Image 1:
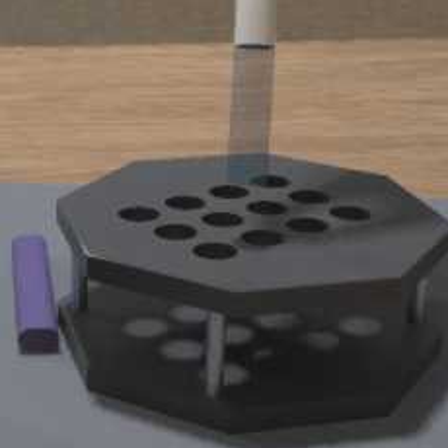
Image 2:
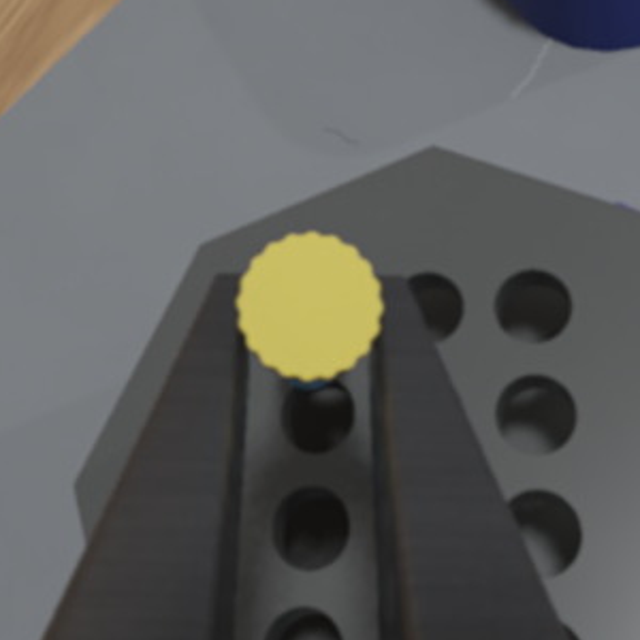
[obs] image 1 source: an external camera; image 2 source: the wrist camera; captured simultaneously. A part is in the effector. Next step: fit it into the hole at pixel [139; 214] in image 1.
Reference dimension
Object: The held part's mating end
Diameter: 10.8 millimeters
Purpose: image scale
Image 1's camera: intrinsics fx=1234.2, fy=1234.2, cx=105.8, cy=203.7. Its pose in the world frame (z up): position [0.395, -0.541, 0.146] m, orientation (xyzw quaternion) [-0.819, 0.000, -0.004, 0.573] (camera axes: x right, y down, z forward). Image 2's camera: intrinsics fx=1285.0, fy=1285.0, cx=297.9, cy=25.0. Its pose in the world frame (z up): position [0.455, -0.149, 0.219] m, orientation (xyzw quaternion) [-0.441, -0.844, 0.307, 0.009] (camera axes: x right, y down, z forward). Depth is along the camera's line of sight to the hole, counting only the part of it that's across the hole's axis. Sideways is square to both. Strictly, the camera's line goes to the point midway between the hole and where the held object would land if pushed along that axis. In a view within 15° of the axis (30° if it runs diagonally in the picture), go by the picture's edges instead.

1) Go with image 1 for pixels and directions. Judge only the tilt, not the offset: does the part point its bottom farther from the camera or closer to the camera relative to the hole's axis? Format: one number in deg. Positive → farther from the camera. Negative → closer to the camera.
-21

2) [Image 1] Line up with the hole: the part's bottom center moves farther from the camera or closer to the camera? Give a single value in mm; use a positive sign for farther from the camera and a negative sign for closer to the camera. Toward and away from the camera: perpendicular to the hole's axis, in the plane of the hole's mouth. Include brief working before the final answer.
Image 1: bottom at [246, 183], hole at [139, 214]
Image 2: bottom at [309, 352], hole at [532, 305]
Let g be the gap along the axis, d the offset away from image 1's camera, and s the offset to the right in image 1
s ≈ 29.7 mm
In image 1 it looks 8.7 mm out along the axis: 0.94 g + 0.35 d - 0.02 s = 8.7
In image 2 it looks 2.1 mm out along the axis: 0.35 g - 0.76 d - 0.54 s = 2.1
Solving: g = 16.0 mm, d = -16.5 mm
Final answer: 16.5

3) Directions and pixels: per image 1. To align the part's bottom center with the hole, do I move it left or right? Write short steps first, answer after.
Bottom at [246, 183], hole at [139, 214]
Gap along the axis ≈ 16.0 mm
Pushed straight in, it lands at [243, 238]
Its miss has a component of 105.4 px right
Scale that way ≈ 3.55 px/mm
Offset = 105.4 / 3.55 = 29.7 mm
Final answer: left
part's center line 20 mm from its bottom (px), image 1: [250, 110]
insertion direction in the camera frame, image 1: [-0.01, 0.94, 0.34]
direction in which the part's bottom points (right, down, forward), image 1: [-0.06, 1.00, -0.01]
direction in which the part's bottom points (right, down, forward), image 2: [0.01, 0.30, 0.95]
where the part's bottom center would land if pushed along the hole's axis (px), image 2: [334, 384]

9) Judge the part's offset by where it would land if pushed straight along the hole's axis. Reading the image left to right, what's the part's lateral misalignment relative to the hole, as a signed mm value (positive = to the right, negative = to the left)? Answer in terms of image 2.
-33.8 mm

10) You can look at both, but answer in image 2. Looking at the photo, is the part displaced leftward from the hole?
Yes
